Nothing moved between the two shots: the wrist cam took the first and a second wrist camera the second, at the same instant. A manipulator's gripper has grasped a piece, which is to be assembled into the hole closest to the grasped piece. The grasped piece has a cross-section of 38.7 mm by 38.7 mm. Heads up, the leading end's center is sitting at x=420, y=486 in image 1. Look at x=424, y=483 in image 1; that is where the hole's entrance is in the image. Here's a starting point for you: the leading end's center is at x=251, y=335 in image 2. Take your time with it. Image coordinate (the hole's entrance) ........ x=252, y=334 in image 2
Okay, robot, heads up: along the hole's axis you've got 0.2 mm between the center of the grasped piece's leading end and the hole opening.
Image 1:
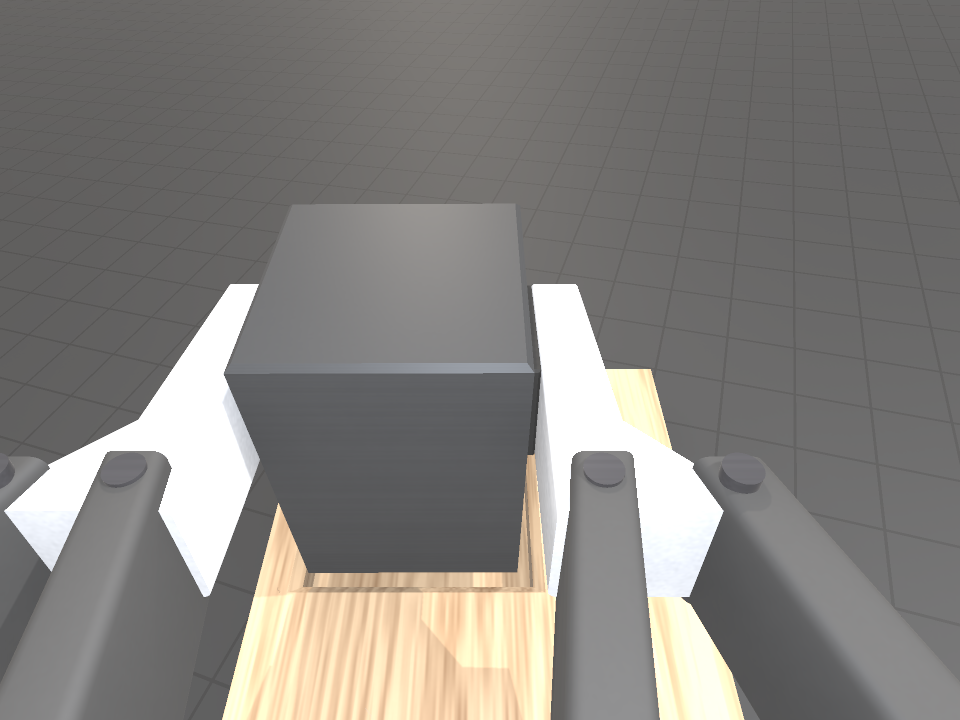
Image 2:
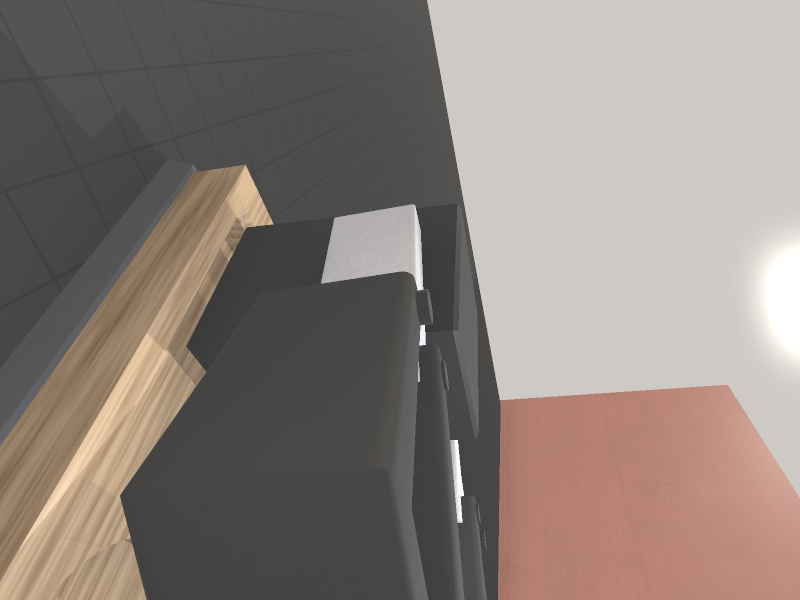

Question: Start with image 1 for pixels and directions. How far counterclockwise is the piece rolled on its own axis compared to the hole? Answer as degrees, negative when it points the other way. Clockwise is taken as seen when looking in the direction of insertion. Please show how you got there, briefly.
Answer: Across its leading end, its midline runs from x=331, y=486 to x=508, y=486
Matched to the hole, that would run from x=331, y=486 to x=508, y=486
So it's rolled about 0°
Final answer: 0

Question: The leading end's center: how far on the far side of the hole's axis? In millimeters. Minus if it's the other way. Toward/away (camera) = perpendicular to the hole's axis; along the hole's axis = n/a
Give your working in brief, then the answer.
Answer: Image 1: leading end at x=420, y=486, hole at x=424, y=483
Image 2: leading end at x=251, y=335, hole at x=252, y=334
Let g be the gap along the axis, d the offset away from image 1's camera, and s the offset to the right in image 1
s ≈ -1.0 mm
In image 1 it looks -0.5 mm out along the axis: 0.56 g + 0.83 d + 0.01 s = -0.5
In image 2 it looks -0.4 mm out along the axis: 0.88 g + 0.26 d + 0.41 s = -0.4
Solving: g = 0.2 mm, d = -0.7 mm
Final answer: -0.7

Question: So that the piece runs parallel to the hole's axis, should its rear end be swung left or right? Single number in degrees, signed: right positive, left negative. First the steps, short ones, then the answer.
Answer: Leading end at x=420, y=486
50 mm back along its center line: x=396, y=301
If it were straight, that would be at x=397, y=301
The difference has a component of 1.1 px left
At about 6.66 px/mm, that's 1.1 / 6.66 = 0.2 mm
Its rear end leans asin(0.2 / 50) = 0° that way
Final answer: 0

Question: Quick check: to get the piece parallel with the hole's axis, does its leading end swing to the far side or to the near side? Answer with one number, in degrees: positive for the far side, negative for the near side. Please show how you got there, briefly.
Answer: If it were straight, the piece would be seen about 34° from end-on
It's seen about 34° from end-on
Its rear end leans 34 - 34 = 0°
Final answer: 0
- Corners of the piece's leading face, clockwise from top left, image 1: x=344, y=417, x=506, y=417, x=512, y=570, x=315, y=570
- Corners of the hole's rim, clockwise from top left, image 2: x=244, y=215, x=301, y=326, x=261, y=452, x=175, y=347
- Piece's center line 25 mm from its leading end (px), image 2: x=344, y=329
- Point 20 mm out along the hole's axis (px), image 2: x=326, y=329
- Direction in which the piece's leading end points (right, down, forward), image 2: [-0.97, 0.07, 0.21]
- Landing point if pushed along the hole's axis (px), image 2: x=250, y=335
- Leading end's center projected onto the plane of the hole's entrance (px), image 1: x=420, y=486

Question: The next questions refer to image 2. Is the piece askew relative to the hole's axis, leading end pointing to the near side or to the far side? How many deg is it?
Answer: 0 degrees
